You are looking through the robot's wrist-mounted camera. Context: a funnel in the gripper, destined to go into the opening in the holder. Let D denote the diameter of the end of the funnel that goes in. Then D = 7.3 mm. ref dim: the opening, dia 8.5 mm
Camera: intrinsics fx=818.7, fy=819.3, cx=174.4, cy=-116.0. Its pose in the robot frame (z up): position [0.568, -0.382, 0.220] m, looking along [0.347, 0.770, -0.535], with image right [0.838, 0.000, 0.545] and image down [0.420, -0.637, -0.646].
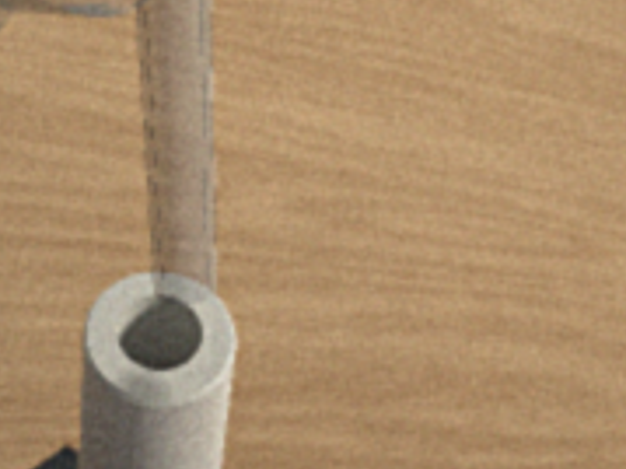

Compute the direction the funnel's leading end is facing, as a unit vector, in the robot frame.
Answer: [0.46, -0.62, -0.64]

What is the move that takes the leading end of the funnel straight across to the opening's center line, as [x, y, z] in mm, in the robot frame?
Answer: [-1.3, 2.1, -1.5]

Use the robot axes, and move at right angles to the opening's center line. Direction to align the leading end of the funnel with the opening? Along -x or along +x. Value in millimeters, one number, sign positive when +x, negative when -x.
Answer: -1.3

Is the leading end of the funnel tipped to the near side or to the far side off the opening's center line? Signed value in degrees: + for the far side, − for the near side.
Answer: -20

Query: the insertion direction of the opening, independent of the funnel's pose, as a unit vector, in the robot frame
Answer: [0.47, -0.31, -0.83]

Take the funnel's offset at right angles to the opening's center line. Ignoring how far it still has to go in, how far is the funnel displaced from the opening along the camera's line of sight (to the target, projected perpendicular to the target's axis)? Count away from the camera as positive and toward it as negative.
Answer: -2.0 mm

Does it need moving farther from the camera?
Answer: Yes.

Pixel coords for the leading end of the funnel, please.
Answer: x=185, y=288

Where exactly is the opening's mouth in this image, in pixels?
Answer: x=159, y=330

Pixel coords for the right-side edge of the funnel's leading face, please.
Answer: x=216, y=287

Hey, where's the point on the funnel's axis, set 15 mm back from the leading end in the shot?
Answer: x=178, y=126

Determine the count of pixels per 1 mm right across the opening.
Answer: 10.2

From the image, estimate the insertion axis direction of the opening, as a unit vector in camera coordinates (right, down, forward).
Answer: [-0.06, 0.93, 0.37]

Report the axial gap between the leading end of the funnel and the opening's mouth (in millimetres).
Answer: 8.0

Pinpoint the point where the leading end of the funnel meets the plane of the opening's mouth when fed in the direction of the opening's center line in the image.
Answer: x=179, y=351
